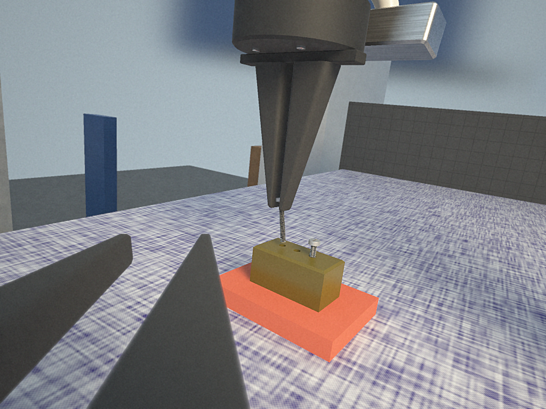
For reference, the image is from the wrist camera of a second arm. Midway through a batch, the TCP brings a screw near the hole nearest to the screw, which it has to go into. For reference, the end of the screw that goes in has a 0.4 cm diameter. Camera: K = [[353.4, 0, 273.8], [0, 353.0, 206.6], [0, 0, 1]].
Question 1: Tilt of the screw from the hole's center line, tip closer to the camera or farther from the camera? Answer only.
Closer

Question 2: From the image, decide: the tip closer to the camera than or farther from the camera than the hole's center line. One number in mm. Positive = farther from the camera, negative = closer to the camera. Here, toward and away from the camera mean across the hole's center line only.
-0.9

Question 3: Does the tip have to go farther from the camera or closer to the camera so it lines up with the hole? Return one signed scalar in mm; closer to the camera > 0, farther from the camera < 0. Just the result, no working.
-0.9

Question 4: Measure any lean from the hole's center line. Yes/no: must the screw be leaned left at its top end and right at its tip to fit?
no

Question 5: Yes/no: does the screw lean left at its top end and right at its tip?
yes
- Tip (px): x=283, y=241
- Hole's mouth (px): x=282, y=245
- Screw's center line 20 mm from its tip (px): x=281, y=212
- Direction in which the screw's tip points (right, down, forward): [0.05, 1.00, 0.07]
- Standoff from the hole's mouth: 2.9 mm
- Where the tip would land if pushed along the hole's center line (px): x=282, y=245
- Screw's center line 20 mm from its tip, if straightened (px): x=286, y=213
